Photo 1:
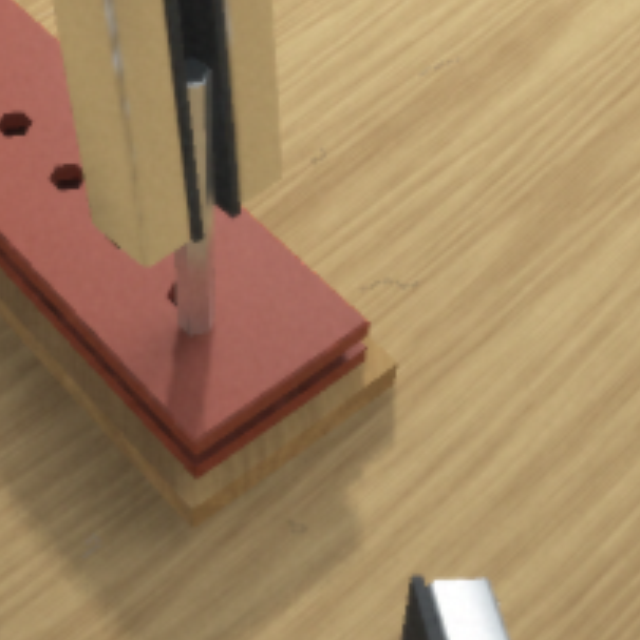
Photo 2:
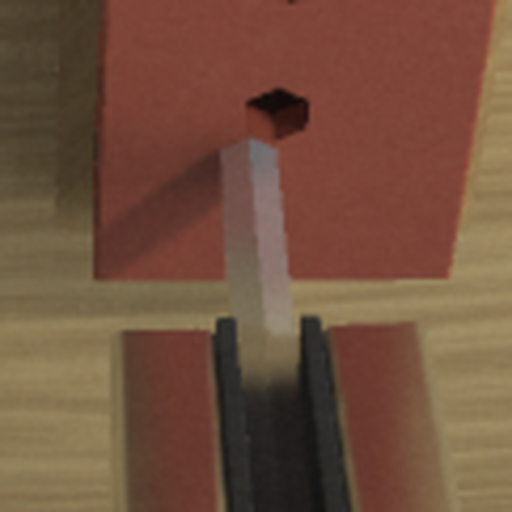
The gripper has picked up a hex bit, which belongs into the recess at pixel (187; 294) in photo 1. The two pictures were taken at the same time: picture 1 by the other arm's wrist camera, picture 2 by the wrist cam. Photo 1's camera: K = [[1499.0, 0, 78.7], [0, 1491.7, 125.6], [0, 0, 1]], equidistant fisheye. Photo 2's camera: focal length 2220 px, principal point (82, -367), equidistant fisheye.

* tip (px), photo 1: (196, 322)
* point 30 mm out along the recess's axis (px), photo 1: (181, 130)
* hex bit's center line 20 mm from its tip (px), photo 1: (193, 218)
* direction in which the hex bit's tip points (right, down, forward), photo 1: [0.08, 0.69, 0.72]
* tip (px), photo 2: (247, 158)
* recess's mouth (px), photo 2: (276, 115)
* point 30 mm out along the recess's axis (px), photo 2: (308, 432)
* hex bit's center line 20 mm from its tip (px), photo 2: (264, 360)
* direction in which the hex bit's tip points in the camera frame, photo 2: [0.00, -0.49, 0.87]
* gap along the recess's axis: 0 mm
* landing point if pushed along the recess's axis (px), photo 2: (247, 157)
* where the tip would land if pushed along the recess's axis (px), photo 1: (196, 322)

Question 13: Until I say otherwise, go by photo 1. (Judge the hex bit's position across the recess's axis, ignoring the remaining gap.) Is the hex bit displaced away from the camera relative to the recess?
No

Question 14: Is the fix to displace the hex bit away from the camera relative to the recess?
Yes
